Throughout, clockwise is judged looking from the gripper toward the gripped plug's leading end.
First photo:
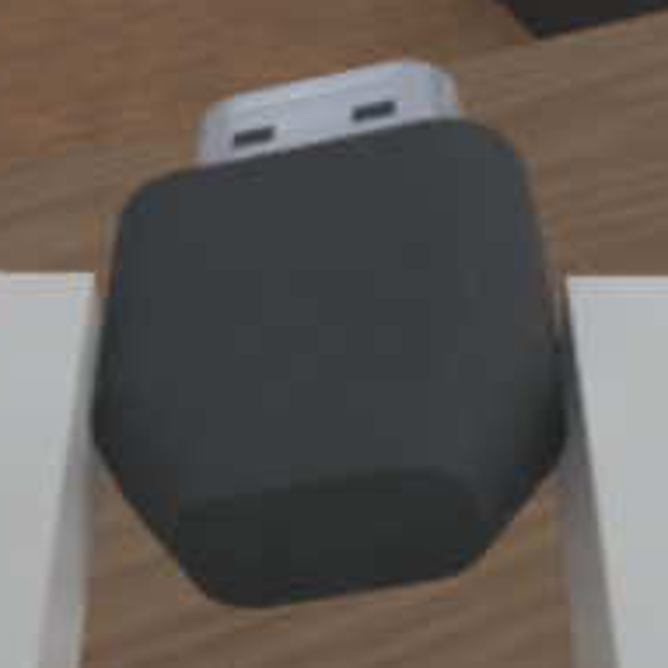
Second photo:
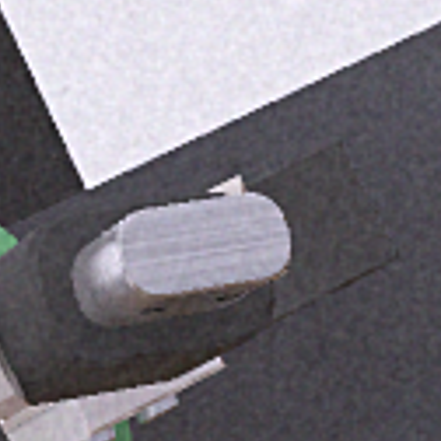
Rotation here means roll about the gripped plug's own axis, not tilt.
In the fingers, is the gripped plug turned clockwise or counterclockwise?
Counterclockwise
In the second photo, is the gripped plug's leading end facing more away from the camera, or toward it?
Toward
